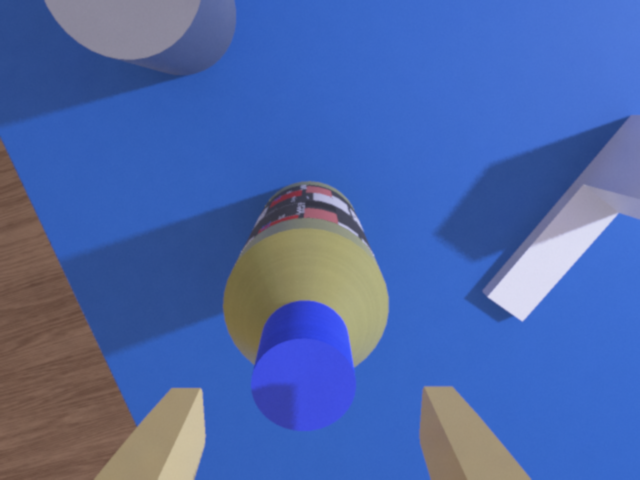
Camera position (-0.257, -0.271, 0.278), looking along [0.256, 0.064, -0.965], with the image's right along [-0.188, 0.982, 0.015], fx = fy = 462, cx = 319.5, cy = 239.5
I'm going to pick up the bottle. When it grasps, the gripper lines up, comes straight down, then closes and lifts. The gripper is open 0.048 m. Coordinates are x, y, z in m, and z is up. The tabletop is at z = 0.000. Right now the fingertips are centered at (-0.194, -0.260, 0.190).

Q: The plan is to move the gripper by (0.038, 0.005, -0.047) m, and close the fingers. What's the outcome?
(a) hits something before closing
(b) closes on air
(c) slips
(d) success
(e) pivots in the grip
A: b
